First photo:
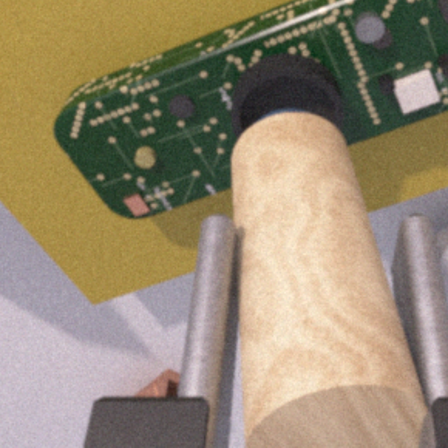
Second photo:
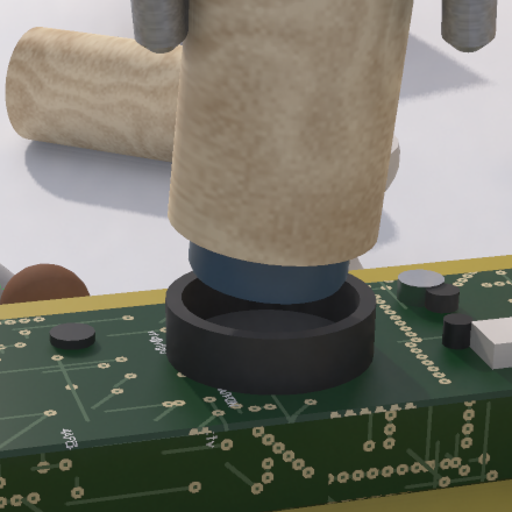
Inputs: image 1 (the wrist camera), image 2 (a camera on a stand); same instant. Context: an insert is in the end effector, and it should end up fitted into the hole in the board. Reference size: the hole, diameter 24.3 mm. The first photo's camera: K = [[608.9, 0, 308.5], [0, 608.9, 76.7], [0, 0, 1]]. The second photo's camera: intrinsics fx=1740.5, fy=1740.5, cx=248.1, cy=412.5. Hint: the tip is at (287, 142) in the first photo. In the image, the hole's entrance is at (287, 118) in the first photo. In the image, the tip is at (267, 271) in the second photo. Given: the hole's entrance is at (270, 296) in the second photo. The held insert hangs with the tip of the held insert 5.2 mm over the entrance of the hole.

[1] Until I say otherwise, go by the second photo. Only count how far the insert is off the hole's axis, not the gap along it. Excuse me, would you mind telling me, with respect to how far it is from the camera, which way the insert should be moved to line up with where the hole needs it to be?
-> Farther from the camera

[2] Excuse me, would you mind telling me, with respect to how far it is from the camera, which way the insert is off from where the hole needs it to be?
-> Too near the camera

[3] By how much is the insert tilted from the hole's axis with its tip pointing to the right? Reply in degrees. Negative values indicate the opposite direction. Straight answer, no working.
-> -5

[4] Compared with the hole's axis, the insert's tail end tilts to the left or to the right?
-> Right

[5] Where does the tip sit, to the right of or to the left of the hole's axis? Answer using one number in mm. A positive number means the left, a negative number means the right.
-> 1

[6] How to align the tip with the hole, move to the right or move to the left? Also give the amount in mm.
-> Right, 1 mm

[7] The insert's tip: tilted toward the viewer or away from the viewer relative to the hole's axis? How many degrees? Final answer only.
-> Away, 2 deg

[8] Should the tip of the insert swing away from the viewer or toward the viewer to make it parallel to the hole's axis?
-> Toward
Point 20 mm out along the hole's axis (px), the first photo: (288, 168)
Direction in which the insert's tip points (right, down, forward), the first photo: [-0.14, -0.52, 0.84]
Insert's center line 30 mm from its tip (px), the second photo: (293, 51)
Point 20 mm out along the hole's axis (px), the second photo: (273, 154)
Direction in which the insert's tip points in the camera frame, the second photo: [-0.10, 0.87, 0.48]
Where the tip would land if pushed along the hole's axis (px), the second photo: (266, 307)
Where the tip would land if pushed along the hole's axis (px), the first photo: (286, 130)

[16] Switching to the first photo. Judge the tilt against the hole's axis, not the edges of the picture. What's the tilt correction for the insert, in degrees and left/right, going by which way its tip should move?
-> 5° right

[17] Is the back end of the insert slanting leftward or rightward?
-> It slants rightward.
